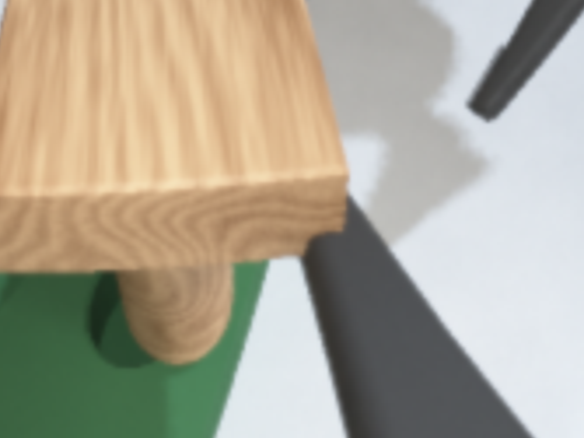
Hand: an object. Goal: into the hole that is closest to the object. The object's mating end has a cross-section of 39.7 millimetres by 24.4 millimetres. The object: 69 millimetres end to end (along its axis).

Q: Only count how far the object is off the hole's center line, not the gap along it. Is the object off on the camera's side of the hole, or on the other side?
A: the camera's side

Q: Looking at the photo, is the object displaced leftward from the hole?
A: No

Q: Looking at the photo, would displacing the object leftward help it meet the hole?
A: Yes

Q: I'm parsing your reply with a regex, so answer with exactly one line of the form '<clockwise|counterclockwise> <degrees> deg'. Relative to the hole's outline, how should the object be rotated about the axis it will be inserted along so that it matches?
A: clockwise 19 deg

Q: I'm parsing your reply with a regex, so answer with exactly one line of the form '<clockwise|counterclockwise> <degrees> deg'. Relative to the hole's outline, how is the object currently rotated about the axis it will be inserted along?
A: counterclockwise 19 deg
